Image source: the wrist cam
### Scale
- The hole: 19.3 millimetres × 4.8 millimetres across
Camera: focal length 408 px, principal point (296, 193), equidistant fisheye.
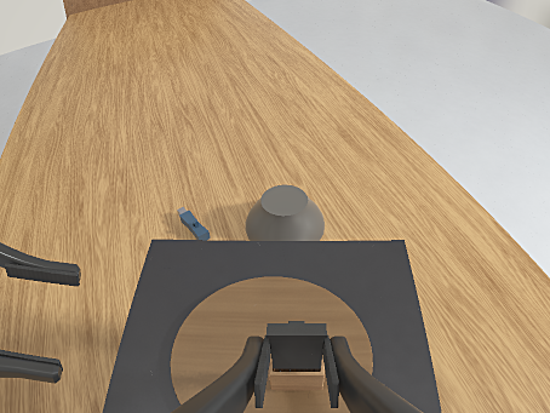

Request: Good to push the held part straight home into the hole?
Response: Yes. It's lined up and straight, so guide it straight in.
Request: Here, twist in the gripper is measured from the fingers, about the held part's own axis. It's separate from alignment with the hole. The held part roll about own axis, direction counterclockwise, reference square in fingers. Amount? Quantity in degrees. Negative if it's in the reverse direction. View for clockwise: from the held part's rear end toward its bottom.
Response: 0
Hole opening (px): (296, 366)
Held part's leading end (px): (296, 364)
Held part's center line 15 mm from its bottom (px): (296, 346)
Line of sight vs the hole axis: 25 degrees
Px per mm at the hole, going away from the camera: 2.2
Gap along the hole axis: 2.6 mm
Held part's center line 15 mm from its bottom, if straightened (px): (296, 346)
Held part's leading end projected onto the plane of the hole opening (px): (296, 366)
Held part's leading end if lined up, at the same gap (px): (296, 363)
